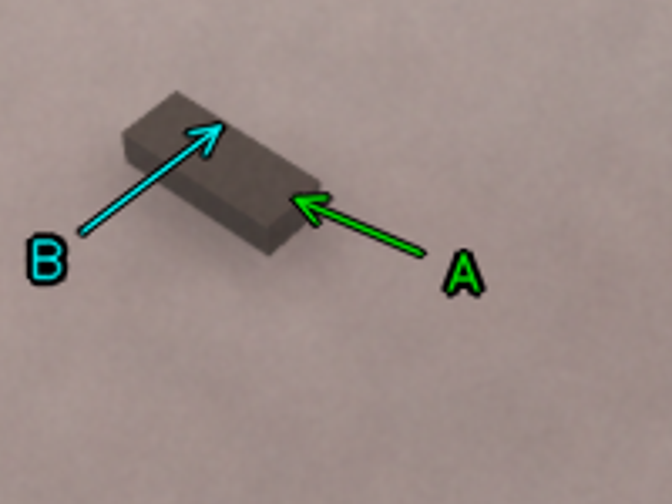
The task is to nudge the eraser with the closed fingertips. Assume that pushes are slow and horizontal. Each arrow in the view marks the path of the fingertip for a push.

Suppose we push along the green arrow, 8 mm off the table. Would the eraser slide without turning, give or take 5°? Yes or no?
Yes
